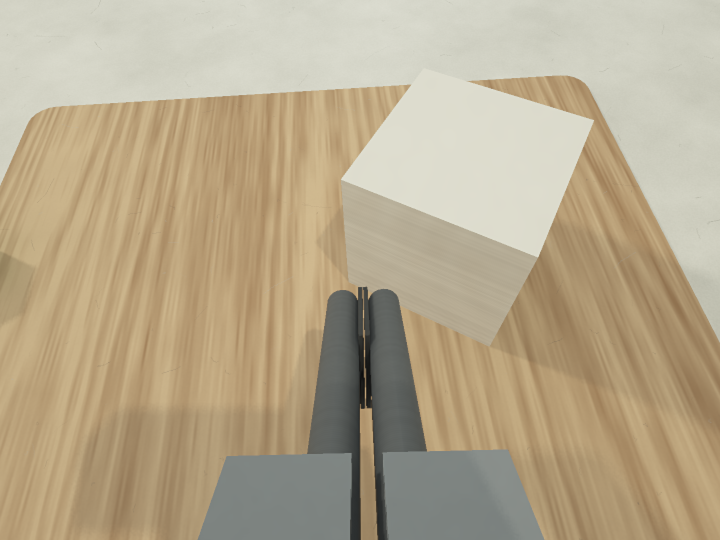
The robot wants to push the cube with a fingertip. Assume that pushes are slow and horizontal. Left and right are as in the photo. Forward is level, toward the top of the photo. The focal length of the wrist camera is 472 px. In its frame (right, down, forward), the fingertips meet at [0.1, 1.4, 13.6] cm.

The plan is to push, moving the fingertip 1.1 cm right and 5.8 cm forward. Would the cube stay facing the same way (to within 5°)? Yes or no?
No

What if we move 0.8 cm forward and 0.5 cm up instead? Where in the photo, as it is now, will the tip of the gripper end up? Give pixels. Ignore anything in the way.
[363, 287]

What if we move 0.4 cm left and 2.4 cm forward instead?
[351, 251]
